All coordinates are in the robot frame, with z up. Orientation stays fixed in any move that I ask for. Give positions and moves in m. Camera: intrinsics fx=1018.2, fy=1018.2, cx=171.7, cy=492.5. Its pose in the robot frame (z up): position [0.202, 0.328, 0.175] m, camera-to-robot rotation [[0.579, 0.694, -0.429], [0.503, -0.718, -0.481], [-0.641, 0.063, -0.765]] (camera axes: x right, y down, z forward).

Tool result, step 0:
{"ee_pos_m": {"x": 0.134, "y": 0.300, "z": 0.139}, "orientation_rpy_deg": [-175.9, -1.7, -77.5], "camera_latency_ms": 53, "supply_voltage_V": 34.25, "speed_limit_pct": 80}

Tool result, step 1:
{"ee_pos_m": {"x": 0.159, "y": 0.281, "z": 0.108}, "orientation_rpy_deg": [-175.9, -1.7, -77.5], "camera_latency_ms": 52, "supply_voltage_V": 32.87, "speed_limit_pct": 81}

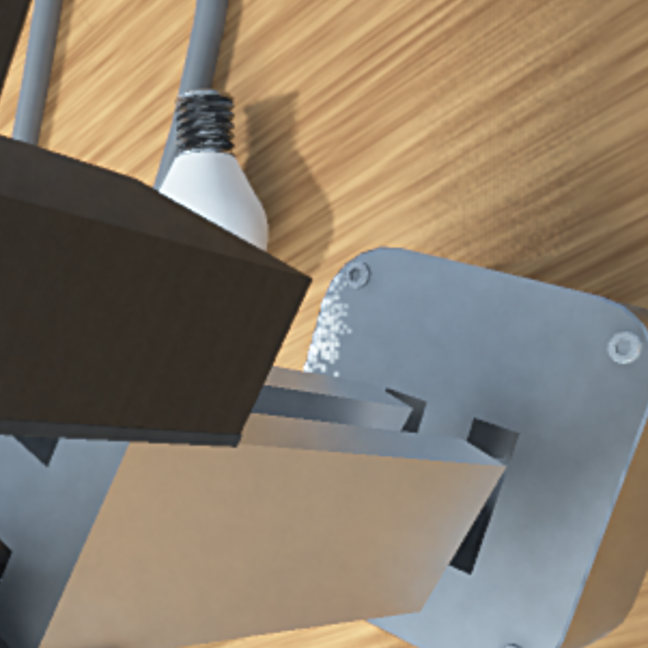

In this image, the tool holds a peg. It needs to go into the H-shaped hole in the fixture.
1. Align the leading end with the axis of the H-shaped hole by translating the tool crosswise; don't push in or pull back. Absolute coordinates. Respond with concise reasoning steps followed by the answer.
Now at {"x": 0.159, "y": 0.281, "z": 0.108}
Move by {"x": -0.005, "y": -0.003, "z": 0.000}
x: 0.159 - 0.005 = 0.154
y: 0.281 - 0.003 = 0.278
z: 0.108 + 0.000 = 0.108
So: {"x": 0.154, "y": 0.278, "z": 0.108}

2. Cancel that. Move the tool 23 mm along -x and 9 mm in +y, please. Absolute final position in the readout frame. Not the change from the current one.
{"x": 0.136, "y": 0.290, "z": 0.108}
